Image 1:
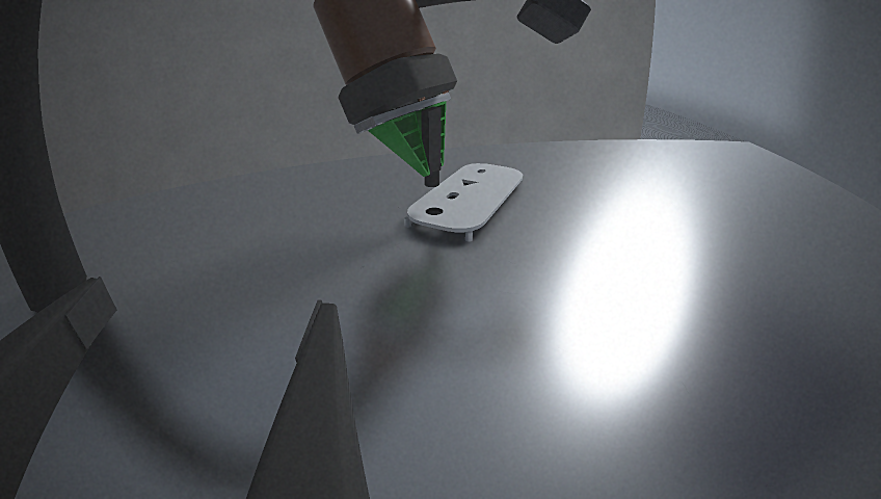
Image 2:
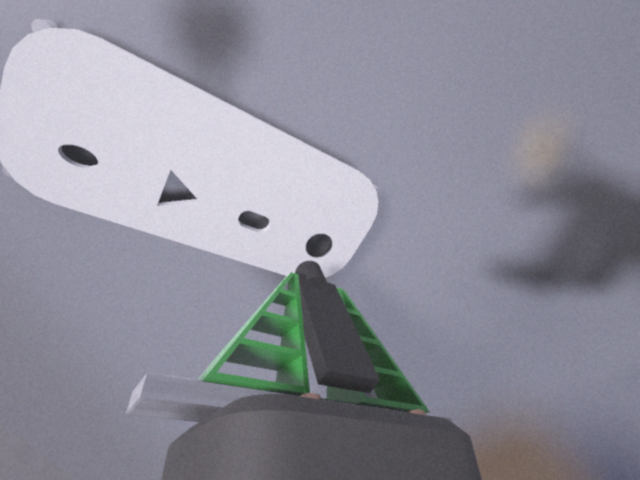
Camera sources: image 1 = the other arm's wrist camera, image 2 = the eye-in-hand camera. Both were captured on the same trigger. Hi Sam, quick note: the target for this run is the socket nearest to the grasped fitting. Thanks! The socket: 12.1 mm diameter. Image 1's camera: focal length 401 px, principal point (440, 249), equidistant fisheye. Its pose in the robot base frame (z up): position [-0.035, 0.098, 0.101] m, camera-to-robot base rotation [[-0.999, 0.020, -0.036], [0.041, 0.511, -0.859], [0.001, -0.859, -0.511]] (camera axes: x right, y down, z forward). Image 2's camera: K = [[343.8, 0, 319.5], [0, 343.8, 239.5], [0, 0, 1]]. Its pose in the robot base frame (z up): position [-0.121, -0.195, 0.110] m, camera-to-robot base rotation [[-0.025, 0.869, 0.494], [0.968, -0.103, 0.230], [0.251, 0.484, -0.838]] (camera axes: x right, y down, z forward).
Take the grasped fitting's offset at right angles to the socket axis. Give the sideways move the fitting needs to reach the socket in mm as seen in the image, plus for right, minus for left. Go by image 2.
+9 mm

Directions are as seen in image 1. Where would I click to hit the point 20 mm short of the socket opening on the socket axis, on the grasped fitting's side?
(434, 185)

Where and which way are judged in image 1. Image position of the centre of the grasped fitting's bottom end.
(431, 184)

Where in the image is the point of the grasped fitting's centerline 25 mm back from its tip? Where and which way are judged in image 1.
(431, 151)

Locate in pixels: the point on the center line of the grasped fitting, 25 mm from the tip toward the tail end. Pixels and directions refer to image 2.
(323, 311)

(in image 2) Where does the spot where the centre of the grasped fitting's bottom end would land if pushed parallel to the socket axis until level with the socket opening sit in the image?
(299, 250)

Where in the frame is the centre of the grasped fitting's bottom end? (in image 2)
(307, 271)

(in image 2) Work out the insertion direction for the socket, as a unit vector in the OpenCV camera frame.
[-0.25, -0.48, 0.84]

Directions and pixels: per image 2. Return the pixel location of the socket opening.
(319, 245)

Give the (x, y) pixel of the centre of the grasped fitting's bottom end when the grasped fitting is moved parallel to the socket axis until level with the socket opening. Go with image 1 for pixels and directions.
(432, 206)

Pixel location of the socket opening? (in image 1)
(434, 211)
